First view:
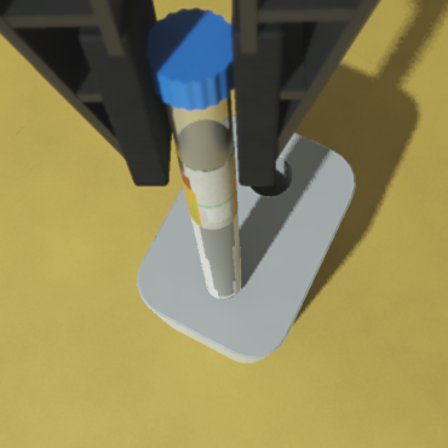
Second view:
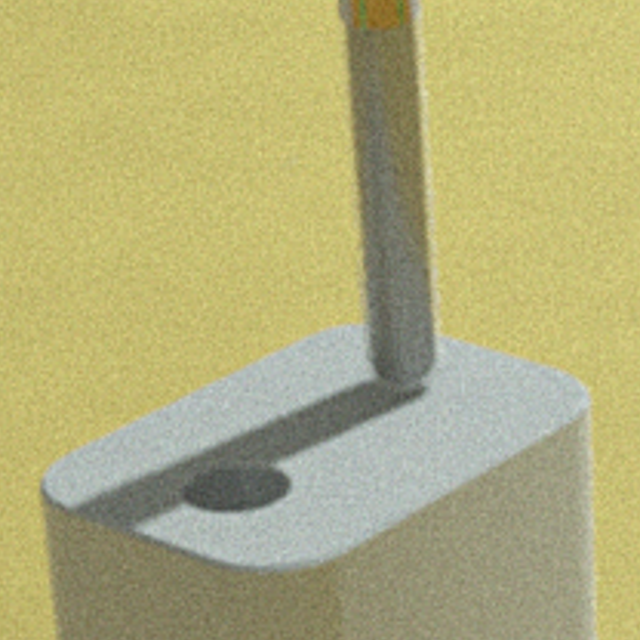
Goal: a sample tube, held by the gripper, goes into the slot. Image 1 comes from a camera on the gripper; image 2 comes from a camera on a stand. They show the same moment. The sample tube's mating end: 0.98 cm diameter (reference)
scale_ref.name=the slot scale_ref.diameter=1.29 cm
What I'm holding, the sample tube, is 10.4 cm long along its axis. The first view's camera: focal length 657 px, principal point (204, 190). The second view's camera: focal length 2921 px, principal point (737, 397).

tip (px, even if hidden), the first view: (224, 283)
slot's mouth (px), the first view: (269, 174)
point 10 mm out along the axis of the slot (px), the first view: (271, 163)
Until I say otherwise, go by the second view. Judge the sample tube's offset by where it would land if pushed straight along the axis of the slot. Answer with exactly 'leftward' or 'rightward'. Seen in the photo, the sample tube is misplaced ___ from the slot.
rightward
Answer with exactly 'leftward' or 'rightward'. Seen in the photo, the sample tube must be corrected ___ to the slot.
leftward
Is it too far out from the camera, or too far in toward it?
Too far out from the camera, 26.6 mm.
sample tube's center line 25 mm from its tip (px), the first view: (219, 251)
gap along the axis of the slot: 1.8 mm
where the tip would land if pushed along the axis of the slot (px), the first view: (224, 284)
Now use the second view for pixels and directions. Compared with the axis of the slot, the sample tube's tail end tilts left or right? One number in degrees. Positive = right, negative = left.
-1.0
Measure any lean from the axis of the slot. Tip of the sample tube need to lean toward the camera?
Yes
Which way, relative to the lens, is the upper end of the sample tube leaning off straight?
Toward the lens
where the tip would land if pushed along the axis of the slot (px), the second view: (404, 384)
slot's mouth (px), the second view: (235, 487)
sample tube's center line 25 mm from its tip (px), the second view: (392, 203)
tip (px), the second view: (404, 372)
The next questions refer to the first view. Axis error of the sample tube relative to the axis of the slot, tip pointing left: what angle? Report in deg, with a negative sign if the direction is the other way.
-1.6
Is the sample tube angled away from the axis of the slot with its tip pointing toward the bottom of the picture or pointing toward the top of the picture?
down
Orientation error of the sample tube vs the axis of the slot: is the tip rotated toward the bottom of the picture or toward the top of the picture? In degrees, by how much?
9.3° down
